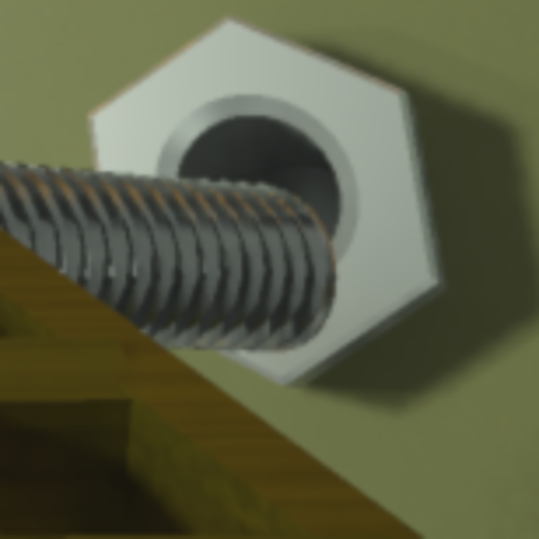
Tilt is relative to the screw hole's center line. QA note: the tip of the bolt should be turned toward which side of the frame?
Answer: Left
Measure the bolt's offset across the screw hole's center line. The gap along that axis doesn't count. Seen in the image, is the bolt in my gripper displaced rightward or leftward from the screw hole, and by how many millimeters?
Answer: Rightward, 2.8 mm
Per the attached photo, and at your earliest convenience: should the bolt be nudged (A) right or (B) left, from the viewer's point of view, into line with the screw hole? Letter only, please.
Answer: B
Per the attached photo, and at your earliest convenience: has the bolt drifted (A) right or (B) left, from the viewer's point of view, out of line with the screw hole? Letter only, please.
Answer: A
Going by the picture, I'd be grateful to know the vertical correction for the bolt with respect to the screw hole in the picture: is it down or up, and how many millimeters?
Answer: Up, 5.7 mm
